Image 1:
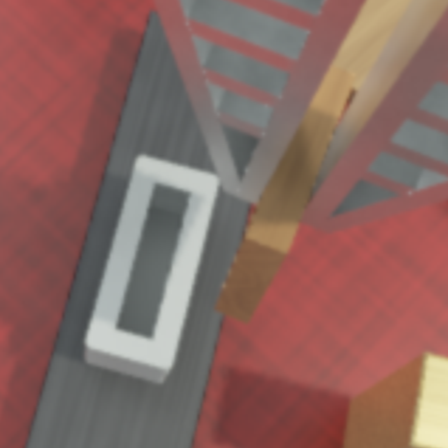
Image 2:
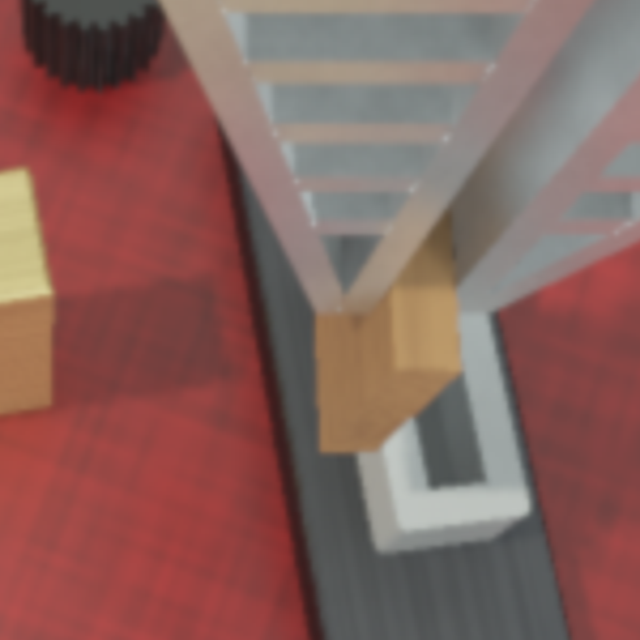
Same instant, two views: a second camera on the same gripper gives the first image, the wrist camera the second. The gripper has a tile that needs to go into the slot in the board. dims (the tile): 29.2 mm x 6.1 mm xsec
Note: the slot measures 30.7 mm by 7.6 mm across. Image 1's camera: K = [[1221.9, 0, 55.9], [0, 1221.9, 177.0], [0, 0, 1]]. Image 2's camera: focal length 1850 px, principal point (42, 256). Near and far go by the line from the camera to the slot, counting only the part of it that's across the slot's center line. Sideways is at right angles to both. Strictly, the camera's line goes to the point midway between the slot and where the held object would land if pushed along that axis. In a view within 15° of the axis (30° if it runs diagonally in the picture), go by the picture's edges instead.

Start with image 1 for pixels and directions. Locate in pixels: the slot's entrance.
(153, 259)
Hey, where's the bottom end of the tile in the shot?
(261, 240)
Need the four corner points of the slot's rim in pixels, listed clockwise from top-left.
(154, 181), (192, 191), (153, 340), (114, 329)
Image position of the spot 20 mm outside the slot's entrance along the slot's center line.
(162, 230)
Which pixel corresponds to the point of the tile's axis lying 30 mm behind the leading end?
(290, 178)
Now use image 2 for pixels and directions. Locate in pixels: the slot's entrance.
(433, 369)
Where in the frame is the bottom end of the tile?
(341, 324)
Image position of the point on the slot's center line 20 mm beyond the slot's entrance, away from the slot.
(467, 325)
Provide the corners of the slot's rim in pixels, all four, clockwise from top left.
(381, 260), (438, 253), (488, 483), (428, 491)
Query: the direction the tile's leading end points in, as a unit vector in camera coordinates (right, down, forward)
[-0.03, 0.29, 0.96]
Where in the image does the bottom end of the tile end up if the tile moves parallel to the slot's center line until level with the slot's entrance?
(307, 388)
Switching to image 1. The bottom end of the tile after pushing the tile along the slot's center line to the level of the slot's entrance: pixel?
(237, 280)
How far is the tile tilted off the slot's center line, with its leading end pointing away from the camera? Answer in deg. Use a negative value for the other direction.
-2
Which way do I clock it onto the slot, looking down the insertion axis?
Counterclockwise
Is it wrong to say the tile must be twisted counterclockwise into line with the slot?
No
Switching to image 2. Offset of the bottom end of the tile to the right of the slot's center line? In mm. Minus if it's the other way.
-16.3
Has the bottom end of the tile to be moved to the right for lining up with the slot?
yes
